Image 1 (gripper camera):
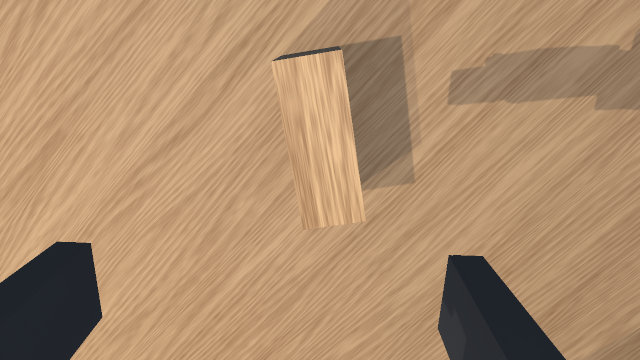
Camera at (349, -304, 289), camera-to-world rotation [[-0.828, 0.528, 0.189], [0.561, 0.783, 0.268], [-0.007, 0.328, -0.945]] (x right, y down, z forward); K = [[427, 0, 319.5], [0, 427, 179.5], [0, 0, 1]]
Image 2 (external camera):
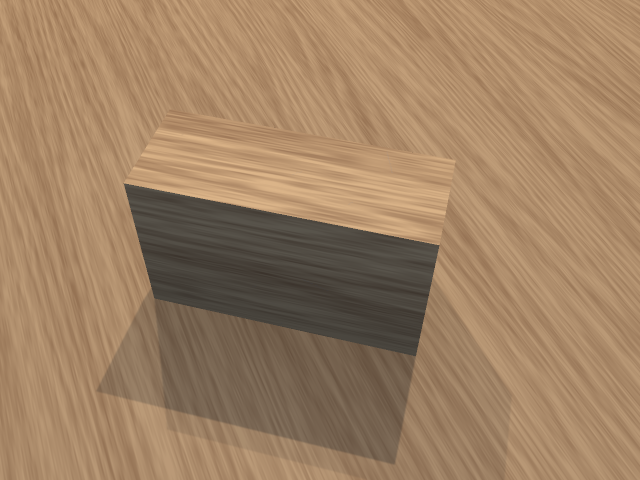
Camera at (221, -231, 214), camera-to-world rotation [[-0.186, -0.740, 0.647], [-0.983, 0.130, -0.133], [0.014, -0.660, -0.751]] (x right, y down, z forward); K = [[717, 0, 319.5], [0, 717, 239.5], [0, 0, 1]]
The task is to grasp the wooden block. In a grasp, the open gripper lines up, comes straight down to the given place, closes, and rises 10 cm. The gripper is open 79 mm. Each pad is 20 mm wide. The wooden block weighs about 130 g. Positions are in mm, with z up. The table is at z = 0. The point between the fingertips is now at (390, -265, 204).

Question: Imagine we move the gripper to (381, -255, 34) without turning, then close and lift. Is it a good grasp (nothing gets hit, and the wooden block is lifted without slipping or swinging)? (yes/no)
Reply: yes

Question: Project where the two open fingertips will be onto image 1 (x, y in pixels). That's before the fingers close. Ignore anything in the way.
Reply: (259, 131) and (389, 135)

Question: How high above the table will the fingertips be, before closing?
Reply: 34 mm

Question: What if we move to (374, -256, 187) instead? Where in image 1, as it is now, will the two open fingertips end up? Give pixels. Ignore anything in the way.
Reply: (199, 240) and (495, 250)

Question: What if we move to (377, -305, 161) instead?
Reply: (107, 80) and (376, 89)

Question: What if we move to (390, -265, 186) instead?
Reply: (131, 243) and (424, 253)

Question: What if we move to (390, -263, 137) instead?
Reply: (192, 186) and (400, 193)

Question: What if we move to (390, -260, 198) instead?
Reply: (126, 281) and (445, 292)

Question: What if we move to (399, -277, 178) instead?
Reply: (93, 214) and (370, 224)

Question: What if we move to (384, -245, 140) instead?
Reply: (230, 217) and (437, 225)

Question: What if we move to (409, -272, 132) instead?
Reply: (143, 189) and (343, 196)
